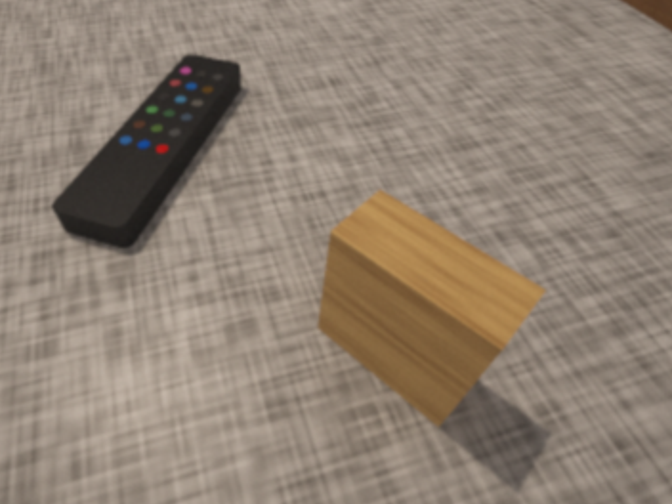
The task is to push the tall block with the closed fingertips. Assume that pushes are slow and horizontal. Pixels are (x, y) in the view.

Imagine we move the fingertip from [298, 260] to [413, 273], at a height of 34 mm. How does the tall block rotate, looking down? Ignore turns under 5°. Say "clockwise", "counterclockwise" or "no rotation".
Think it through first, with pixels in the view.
In the view, it goes mostly right.
The center of mass is at [410, 312].
The push's line passes above the center of mass.
Pushing right, above the center of mass, turns it clockwise.
Answer: clockwise
